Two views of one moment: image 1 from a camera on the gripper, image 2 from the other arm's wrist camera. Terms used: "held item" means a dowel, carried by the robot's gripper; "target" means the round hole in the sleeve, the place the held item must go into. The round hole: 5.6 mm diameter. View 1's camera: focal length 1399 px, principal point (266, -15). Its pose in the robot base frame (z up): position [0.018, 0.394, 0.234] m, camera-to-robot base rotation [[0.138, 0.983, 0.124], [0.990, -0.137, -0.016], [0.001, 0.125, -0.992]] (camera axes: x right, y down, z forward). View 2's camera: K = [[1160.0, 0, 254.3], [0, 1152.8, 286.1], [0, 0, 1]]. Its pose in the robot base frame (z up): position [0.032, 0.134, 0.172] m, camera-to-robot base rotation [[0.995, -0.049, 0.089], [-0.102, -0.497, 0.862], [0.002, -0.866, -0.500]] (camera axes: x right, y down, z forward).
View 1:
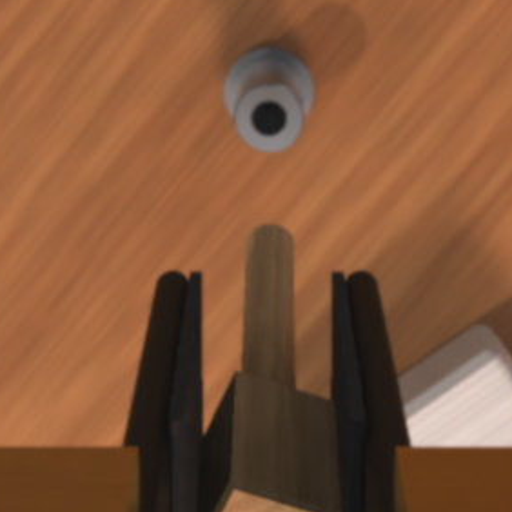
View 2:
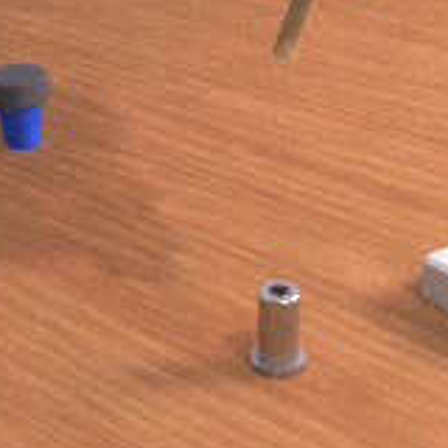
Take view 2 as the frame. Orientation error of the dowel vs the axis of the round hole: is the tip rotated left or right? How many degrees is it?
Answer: left, 19°
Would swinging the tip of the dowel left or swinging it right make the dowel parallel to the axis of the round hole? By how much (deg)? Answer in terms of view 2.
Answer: right, 19°
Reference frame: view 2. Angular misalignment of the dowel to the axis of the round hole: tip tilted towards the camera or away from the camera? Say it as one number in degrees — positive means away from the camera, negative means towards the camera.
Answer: 1
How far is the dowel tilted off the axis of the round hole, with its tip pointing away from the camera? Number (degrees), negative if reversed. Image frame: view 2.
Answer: 1
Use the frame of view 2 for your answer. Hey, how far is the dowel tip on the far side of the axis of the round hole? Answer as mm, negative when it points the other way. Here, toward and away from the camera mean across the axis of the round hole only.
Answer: 0.0
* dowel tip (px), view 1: (270, 243)
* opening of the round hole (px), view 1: (269, 118)
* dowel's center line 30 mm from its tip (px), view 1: (267, 443)
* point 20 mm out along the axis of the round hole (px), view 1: (269, 149)
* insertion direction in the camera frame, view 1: [0.00, -0.12, 0.99]
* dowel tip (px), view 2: (283, 56)
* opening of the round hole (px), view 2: (279, 290)
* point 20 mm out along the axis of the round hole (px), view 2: (280, 220)
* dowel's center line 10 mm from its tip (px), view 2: (297, 16)
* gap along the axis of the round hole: 62.3 mm
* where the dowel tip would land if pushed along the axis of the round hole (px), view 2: (279, 290)
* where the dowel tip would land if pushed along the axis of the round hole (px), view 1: (269, 118)
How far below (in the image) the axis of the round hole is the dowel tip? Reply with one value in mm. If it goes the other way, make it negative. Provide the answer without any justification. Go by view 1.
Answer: 0.1
